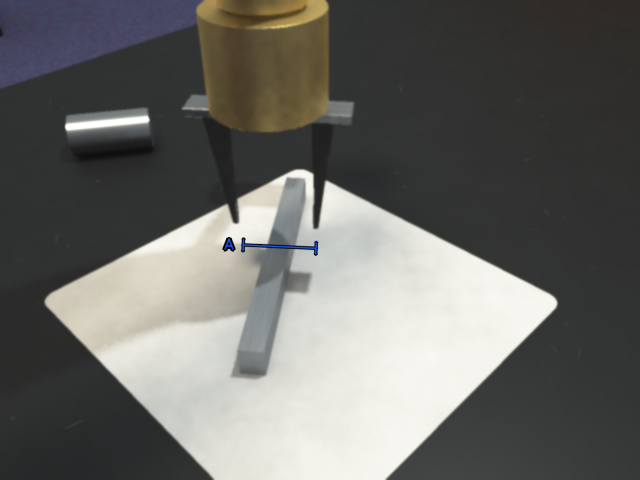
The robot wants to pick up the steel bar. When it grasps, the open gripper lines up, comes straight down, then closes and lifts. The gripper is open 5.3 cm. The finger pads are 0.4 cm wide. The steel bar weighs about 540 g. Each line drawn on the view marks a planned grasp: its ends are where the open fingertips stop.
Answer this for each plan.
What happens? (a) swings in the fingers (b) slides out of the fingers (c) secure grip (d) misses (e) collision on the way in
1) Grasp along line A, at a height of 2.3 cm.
d
